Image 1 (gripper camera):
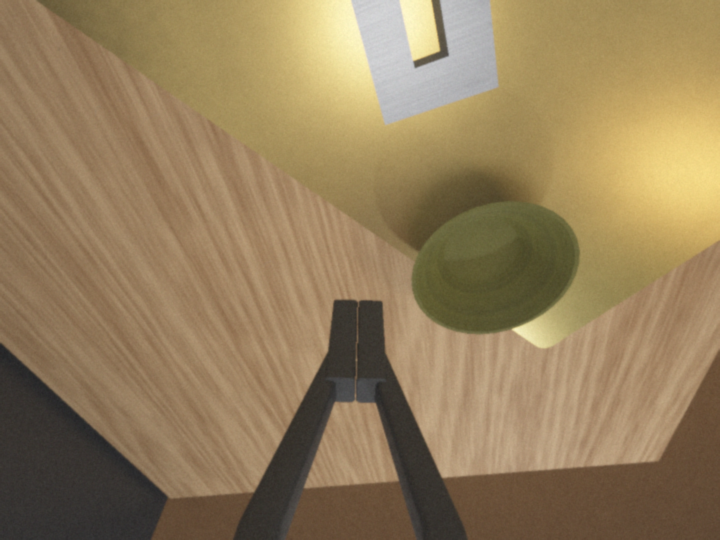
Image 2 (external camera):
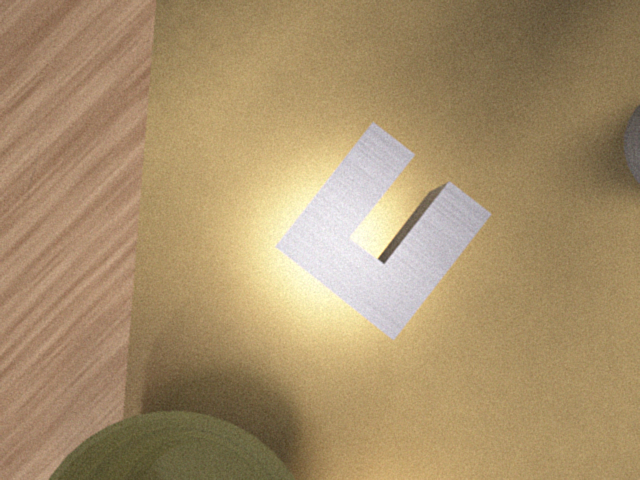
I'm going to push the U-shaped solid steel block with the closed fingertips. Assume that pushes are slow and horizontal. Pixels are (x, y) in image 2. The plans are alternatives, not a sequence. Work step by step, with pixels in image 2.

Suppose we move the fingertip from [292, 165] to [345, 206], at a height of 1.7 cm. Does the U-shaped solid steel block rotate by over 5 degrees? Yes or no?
Center of mass: [374, 236]
Looking along the push, its line passes 0.3 cm left of the center of mass.
That leaves almost no lever to turn it.
Answer: No

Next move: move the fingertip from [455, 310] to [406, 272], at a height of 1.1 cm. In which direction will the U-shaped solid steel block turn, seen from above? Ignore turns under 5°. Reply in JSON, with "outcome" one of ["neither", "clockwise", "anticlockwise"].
Center of mass: [374, 236]
Looking along the push, its line passes 0.4 cm left of the center of mass.
That leaves almost no lever to turn it.
Answer: {"outcome": "neither"}

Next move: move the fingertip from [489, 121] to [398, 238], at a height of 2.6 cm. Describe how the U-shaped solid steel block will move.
Center of mass: [374, 236]
Looking along the push, its line passes 0.9 cm left of the center of mass.
Pushing on the left turns it clockwise.
Answer: It slides, and turns clockwise by about 25° (seen from above).
